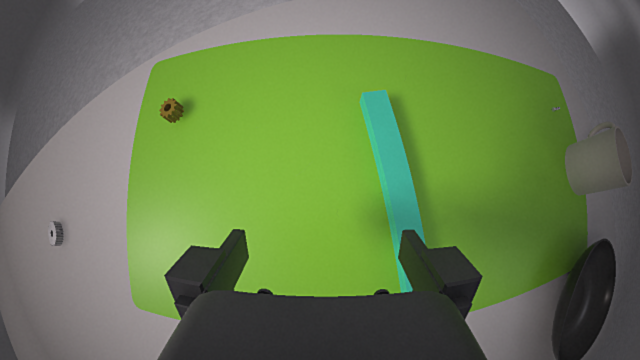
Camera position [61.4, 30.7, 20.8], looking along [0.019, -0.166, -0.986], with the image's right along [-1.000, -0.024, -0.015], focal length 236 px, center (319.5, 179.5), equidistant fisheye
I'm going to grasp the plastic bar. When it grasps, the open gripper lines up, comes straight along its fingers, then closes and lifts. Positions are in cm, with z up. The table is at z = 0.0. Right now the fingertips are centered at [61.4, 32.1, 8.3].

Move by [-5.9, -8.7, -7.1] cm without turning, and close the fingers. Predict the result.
It's held firmly, and lifts cleanly.
